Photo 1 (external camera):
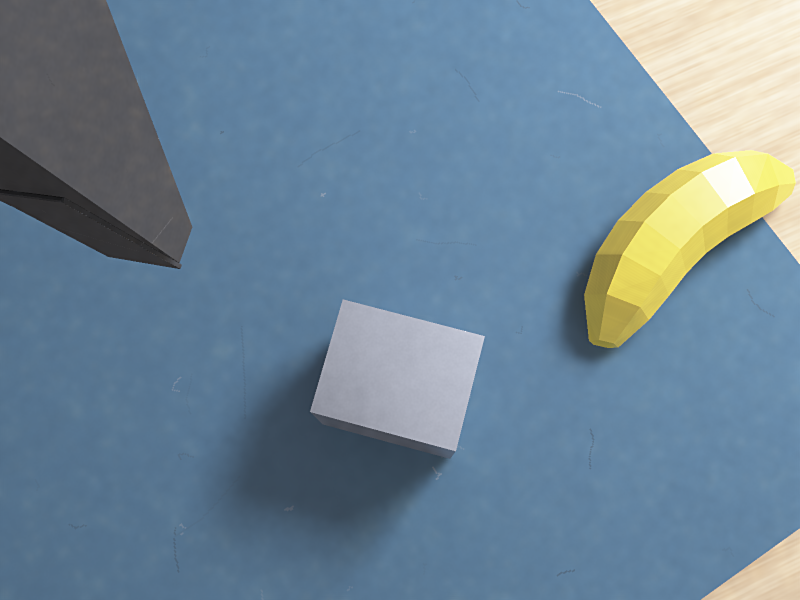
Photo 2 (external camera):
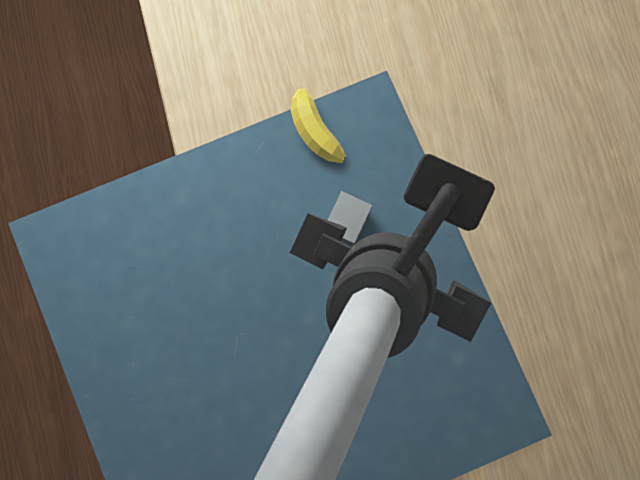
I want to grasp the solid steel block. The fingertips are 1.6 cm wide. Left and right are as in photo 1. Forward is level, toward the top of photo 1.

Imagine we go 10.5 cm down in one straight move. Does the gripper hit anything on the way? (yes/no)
no
